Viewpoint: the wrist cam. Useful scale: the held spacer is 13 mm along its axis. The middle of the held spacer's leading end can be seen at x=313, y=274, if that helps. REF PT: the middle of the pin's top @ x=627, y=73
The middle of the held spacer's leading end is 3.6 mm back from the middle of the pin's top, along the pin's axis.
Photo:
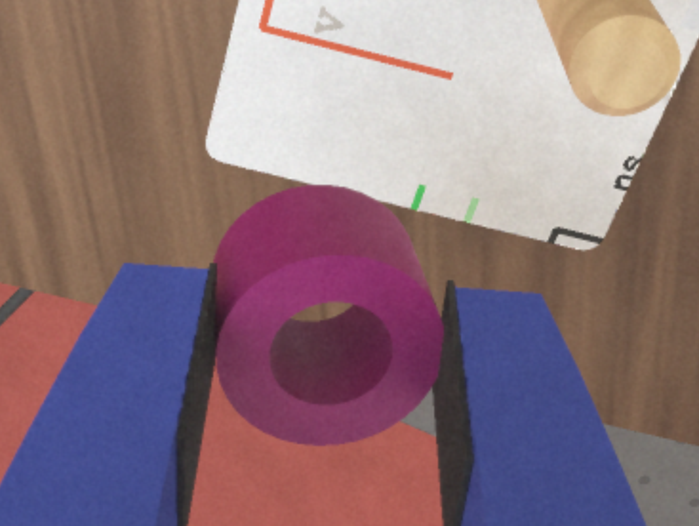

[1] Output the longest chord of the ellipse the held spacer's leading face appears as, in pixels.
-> 204 px
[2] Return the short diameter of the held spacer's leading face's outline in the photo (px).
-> 173 px
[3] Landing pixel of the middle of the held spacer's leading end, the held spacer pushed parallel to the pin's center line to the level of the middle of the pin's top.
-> x=315, y=254
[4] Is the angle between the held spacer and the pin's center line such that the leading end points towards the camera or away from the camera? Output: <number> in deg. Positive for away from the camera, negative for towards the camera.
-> +1.0
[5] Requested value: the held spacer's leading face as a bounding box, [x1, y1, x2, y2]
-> [212, 183, 414, 358]
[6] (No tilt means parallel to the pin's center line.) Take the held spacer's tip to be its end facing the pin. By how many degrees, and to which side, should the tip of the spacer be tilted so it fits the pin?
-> 9.1° to the right
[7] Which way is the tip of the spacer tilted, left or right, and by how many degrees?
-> Left, 9.1 degrees
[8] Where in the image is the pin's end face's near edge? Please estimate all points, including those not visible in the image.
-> x=624, y=38
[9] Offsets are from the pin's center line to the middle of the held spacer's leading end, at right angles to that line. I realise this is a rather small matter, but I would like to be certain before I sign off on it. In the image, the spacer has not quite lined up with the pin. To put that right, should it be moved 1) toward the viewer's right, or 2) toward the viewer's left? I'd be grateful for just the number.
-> 1
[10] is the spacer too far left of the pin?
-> yes
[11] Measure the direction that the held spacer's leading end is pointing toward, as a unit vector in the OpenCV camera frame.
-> [-0.09, -0.45, 0.89]
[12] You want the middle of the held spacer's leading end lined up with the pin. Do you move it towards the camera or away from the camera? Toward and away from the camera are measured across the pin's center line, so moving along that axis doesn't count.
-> towards
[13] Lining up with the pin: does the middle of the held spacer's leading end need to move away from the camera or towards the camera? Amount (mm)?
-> towards, 13.6 mm
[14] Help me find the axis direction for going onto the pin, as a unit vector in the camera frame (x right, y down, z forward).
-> [0.06, -0.50, 0.86]
